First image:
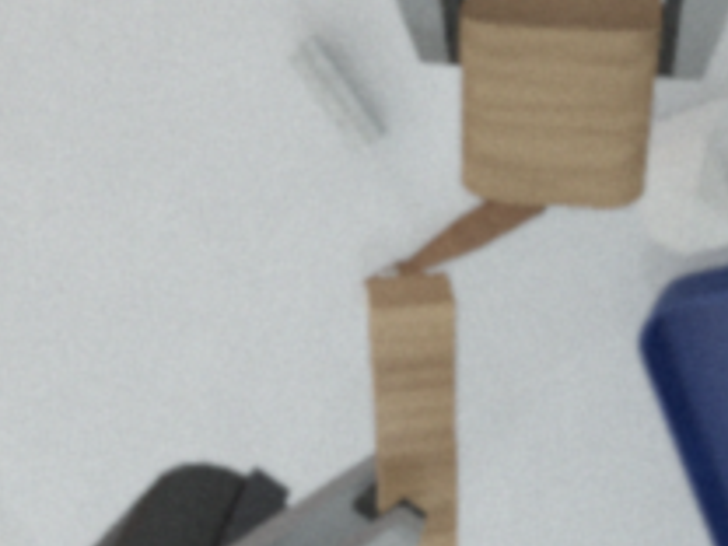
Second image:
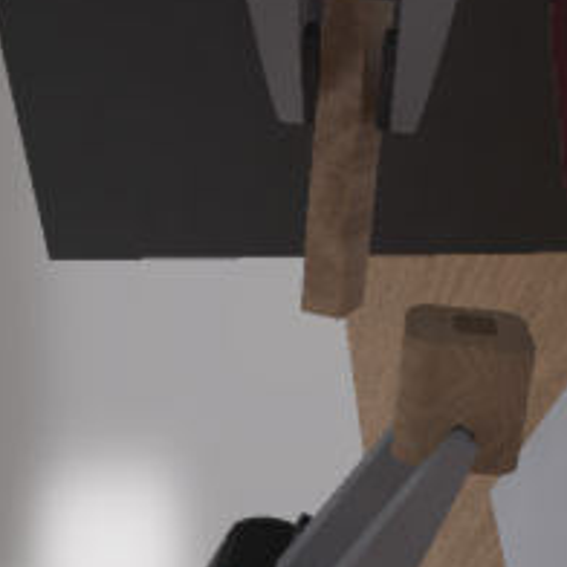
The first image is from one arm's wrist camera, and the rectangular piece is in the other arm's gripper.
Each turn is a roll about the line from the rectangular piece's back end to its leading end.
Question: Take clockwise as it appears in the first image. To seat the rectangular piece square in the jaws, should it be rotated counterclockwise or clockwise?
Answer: Clockwise
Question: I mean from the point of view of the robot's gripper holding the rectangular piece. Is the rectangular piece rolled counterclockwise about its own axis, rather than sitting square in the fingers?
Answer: No
